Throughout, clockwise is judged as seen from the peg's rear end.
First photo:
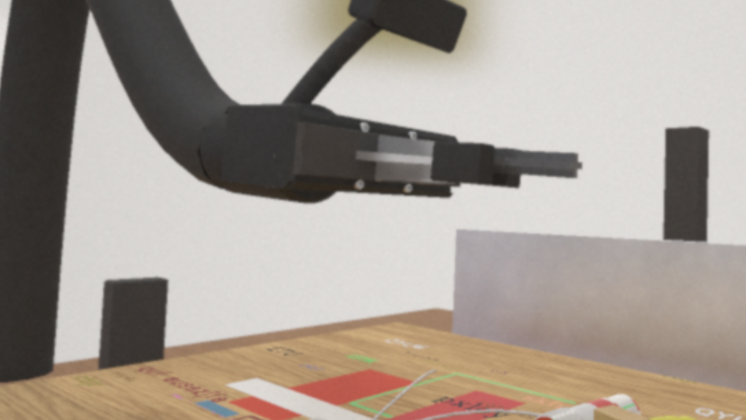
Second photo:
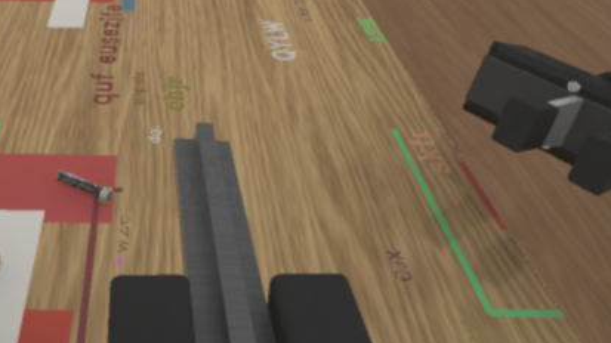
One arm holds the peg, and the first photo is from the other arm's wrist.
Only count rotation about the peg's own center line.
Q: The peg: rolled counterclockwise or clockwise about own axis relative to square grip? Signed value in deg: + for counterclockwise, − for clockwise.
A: -4
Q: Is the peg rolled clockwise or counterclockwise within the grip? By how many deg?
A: 4 deg clockwise
